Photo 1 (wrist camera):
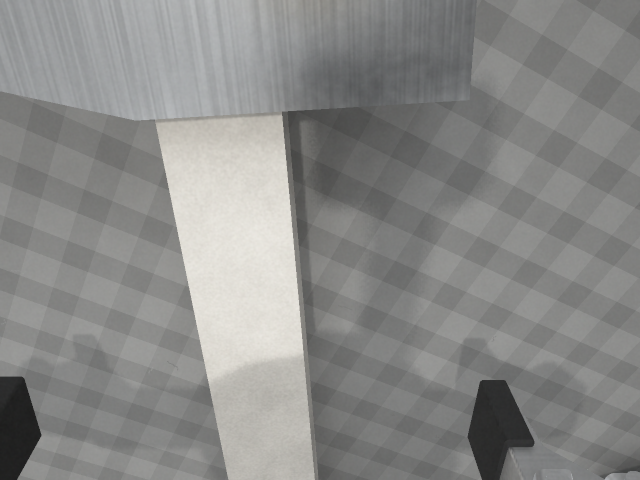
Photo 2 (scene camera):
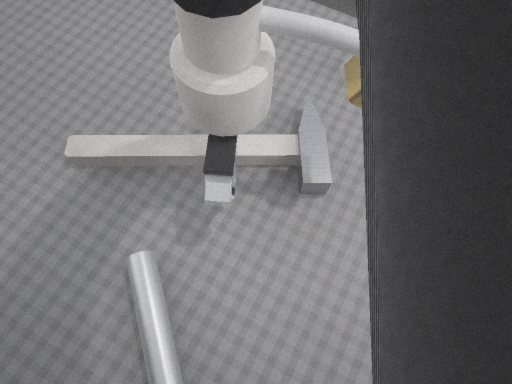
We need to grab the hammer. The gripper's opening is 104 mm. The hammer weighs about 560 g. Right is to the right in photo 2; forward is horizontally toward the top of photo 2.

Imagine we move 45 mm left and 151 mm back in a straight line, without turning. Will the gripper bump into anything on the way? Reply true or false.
false
